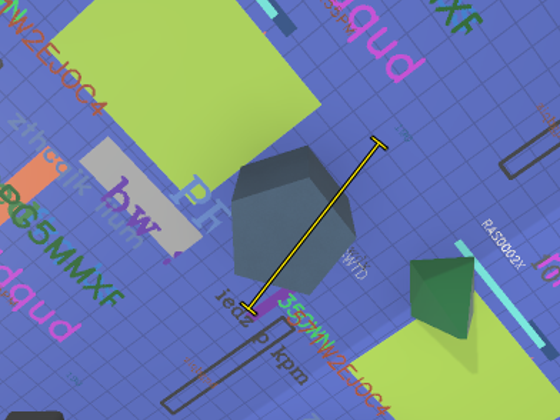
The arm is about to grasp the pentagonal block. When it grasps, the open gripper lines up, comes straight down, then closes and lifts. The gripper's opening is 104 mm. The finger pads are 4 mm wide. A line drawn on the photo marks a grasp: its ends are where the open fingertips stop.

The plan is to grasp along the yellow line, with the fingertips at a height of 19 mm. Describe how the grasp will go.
It's held firmly, and lifts cleanly.
